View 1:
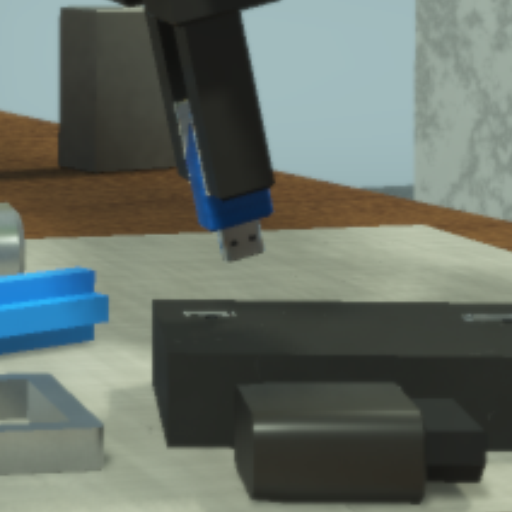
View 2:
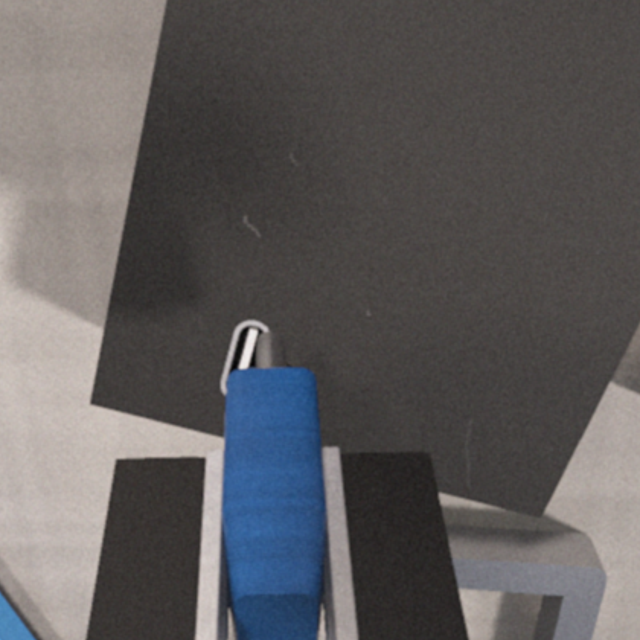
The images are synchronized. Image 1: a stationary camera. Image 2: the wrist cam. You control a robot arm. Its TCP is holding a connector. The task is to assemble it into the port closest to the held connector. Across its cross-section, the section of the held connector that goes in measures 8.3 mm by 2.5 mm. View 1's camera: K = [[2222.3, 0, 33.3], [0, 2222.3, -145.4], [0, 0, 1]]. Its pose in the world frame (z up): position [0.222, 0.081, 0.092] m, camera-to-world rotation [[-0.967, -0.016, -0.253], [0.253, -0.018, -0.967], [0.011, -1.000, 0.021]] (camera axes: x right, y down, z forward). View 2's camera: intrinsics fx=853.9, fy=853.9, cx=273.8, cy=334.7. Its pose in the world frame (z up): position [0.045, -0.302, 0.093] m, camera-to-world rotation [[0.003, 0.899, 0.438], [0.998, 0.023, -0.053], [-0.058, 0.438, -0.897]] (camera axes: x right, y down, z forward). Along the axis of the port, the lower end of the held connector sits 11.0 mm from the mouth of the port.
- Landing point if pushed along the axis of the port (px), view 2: (277, 313)

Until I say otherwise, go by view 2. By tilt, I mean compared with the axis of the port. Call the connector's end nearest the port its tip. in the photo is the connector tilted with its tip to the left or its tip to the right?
left

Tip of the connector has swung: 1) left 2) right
1
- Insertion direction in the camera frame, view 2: [0.06, -0.44, 0.90]
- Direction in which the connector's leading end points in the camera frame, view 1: [0.20, 0.97, 0.11]
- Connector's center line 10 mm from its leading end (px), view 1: (233, 204)
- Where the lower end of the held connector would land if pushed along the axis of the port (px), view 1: (243, 316)
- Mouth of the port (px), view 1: (209, 314)

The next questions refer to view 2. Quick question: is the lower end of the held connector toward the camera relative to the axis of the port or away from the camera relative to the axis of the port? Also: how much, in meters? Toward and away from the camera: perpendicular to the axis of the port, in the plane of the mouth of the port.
Toward, 0.0059 m
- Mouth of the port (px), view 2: (245, 361)

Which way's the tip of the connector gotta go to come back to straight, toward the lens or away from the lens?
Away

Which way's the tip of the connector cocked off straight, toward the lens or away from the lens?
Toward
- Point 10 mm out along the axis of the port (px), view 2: (235, 412)
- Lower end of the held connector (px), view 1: (244, 256)
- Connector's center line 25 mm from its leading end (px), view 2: (276, 619)

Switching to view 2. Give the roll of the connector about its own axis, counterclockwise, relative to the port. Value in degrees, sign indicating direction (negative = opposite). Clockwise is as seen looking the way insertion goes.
15.1

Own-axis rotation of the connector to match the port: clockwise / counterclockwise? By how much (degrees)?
Clockwise, 15.1°
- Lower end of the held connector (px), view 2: (271, 365)
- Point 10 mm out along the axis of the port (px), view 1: (210, 259)

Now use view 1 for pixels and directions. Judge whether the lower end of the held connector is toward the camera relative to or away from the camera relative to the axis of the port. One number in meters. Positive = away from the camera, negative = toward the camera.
-0.0013

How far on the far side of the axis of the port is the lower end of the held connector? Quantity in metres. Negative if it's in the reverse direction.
-0.0013

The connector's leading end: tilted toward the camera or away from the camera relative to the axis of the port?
Away

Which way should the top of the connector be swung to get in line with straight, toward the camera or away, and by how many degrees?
Away from the camera, 8.8°

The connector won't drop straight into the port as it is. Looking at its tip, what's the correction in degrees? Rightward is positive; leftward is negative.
-11.7°

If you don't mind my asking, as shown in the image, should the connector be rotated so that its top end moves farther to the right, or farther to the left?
Its top end should move 11.7° farther to the right.
